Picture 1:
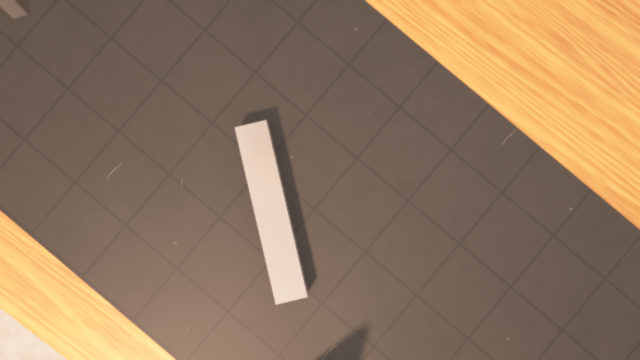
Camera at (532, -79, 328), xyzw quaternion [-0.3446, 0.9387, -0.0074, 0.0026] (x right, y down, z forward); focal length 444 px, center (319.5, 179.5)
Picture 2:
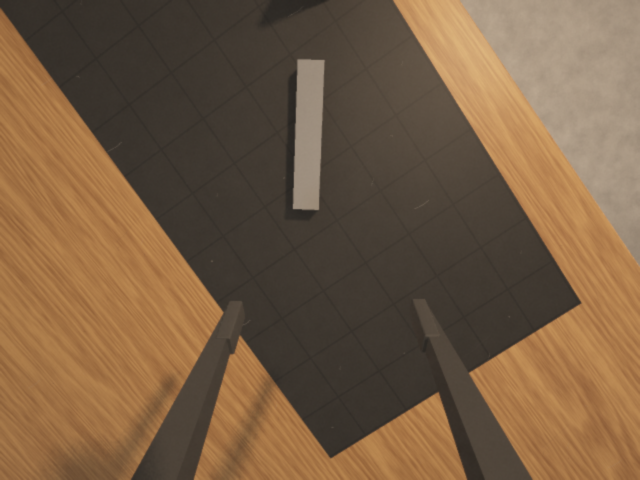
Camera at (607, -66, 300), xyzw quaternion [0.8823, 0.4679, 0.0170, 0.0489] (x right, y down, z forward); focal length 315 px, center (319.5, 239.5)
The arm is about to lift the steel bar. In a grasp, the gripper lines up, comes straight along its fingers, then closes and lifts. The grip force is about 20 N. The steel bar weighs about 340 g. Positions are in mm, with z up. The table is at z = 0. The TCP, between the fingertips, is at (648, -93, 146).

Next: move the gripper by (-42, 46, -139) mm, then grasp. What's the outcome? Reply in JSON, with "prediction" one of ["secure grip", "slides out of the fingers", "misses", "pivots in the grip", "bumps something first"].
{"prediction": "bumps something first"}

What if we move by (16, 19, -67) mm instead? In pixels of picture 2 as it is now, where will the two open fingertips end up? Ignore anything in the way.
(302, 283) and (419, 281)

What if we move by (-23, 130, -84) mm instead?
(398, 151) and (512, 149)

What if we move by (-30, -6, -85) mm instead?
(243, 246) and (352, 244)

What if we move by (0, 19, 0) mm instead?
(275, 288) and (442, 286)
